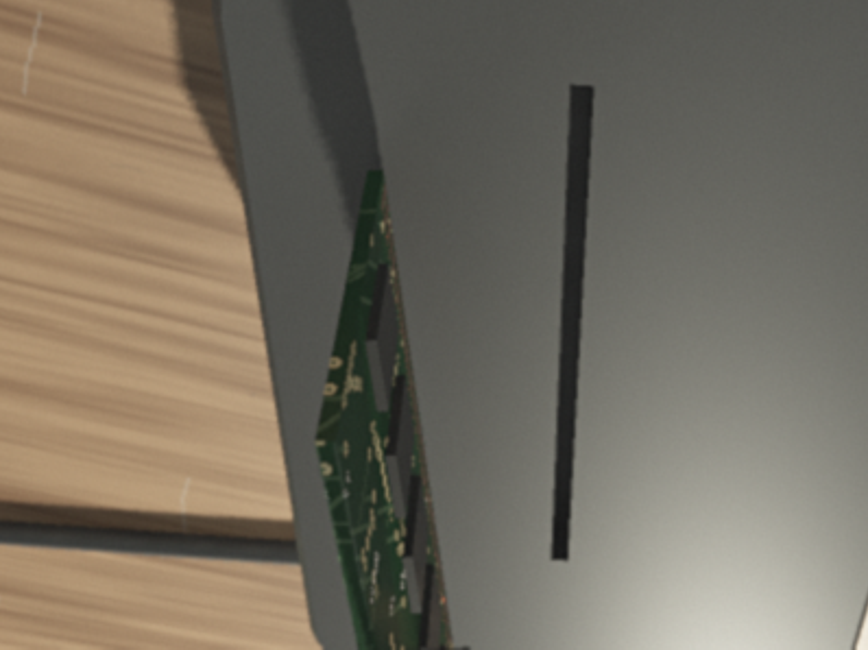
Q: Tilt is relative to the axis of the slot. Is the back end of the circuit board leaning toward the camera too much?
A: Yes
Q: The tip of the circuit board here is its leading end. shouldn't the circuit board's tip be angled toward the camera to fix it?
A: yes
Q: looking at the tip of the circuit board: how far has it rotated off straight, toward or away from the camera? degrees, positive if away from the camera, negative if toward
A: +6°
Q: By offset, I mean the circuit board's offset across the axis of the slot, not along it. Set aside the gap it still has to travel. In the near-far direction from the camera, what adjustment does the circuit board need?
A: Move it nearer the camera.
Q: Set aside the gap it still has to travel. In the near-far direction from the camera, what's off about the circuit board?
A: It's too far from the camera.
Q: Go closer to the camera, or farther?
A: Closer.
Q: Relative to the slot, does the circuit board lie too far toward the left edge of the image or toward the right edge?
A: It lies too far toward the left edge.
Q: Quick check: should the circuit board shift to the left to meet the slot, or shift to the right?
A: It should shift to the right.
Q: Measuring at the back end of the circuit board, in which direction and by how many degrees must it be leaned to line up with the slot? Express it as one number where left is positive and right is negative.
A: +4°
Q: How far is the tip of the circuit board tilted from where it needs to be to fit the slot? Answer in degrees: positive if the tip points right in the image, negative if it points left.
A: -4°
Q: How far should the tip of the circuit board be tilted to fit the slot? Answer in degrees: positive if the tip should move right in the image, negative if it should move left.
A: +4°
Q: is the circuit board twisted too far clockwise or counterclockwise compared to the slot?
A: counterclockwise
